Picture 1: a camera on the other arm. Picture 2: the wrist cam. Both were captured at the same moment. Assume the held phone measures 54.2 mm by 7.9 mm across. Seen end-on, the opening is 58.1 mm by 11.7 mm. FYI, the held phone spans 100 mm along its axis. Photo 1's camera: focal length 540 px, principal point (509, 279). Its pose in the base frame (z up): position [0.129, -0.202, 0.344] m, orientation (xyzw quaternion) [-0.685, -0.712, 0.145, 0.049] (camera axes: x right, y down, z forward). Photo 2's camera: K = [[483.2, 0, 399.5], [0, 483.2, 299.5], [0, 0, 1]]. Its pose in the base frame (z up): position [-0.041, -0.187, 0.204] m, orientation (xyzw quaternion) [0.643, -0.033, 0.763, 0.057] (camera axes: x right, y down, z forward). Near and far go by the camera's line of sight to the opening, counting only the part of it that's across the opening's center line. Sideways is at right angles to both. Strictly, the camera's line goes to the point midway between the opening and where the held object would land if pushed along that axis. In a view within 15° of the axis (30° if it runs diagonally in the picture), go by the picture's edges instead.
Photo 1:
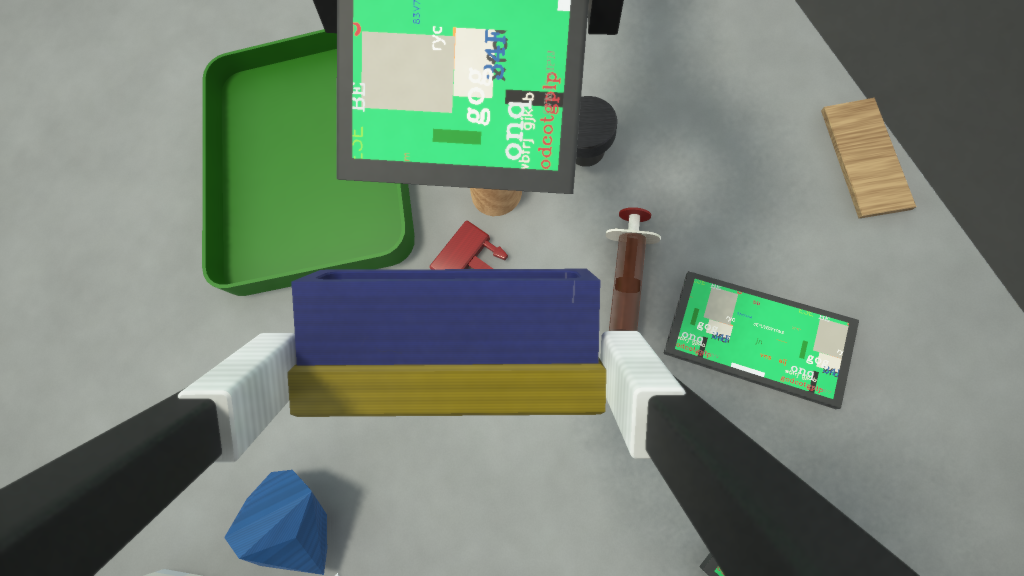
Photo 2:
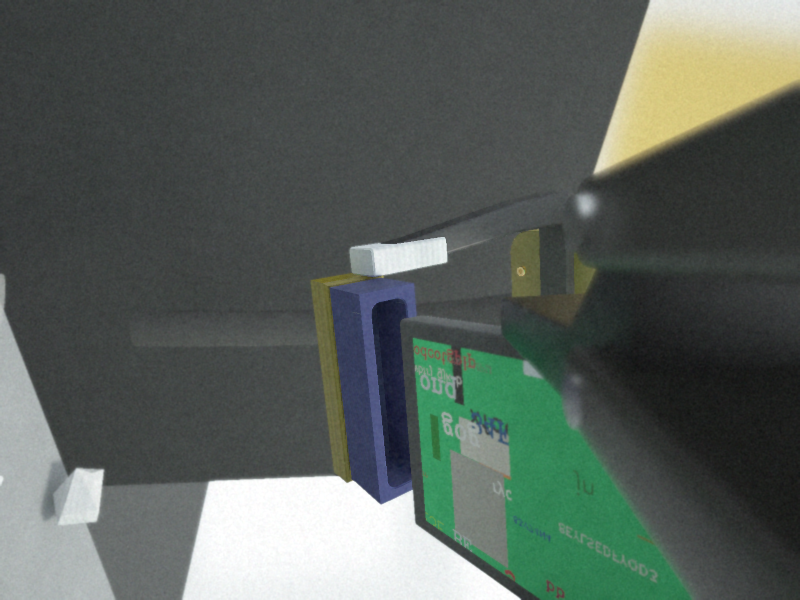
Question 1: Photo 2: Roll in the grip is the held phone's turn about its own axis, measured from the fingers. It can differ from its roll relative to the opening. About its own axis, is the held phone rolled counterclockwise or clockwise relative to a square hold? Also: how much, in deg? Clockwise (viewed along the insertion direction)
0 degrees
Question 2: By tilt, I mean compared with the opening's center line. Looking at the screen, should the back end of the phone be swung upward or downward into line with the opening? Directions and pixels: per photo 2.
downward
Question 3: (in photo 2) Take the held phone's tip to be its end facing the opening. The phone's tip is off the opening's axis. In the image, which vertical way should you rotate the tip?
Up
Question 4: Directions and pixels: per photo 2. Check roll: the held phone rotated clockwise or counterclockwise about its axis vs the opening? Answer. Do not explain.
Clockwise
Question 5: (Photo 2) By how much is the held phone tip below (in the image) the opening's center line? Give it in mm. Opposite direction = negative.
3.2
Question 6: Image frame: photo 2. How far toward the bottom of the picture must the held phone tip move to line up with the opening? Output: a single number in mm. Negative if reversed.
-3.2
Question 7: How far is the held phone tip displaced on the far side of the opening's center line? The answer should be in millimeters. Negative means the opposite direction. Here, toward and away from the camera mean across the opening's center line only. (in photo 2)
-5.5
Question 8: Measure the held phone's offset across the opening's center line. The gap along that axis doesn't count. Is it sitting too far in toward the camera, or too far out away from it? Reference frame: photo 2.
Too far in toward the camera
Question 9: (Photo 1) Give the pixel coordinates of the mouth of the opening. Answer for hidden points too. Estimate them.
(450, 274)
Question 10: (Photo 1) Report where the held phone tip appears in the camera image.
(456, 186)
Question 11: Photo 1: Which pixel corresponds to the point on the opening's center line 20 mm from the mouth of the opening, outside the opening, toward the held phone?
(448, 185)
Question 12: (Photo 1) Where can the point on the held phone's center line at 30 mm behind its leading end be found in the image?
(461, 50)
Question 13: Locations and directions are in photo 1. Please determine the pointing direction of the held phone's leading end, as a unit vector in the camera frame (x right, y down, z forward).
[-0.06, 0.98, 0.18]
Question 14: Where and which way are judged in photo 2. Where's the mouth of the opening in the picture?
(397, 395)
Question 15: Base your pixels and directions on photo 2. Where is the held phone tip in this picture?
(419, 421)
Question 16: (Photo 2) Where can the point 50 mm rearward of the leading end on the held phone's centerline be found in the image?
(598, 498)
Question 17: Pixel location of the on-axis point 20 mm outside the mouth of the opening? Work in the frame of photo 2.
(439, 417)
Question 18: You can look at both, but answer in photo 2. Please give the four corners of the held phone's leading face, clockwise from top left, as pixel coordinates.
(399, 319), (424, 314), (438, 514), (414, 526)
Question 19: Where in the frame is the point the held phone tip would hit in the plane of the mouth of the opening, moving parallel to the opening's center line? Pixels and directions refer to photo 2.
(379, 398)
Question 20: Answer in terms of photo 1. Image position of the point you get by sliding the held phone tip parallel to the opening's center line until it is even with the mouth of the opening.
(457, 270)
